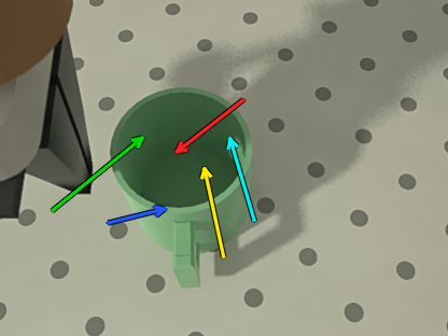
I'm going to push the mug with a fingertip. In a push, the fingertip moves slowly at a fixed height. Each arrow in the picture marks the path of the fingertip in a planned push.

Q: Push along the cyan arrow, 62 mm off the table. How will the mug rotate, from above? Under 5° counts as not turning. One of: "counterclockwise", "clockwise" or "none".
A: counterclockwise
